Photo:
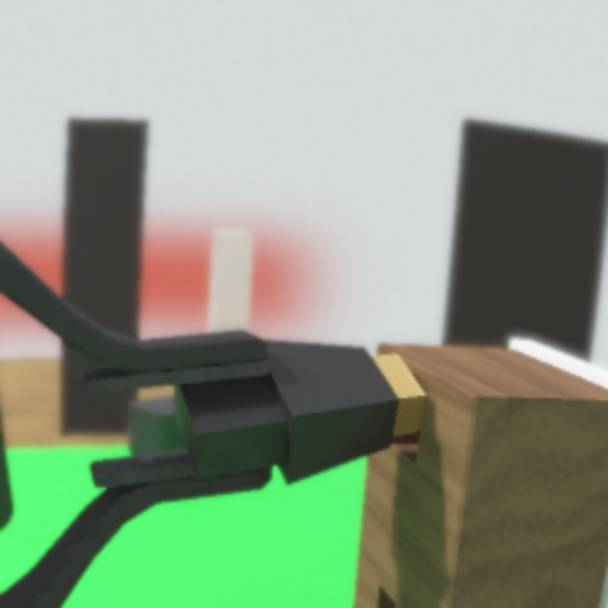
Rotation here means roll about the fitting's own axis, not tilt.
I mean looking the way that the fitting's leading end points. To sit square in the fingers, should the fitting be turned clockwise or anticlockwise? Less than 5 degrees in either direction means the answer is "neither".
anticlockwise
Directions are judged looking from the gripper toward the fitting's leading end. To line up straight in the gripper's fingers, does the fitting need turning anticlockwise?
yes
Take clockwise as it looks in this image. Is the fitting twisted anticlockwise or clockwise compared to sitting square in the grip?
clockwise
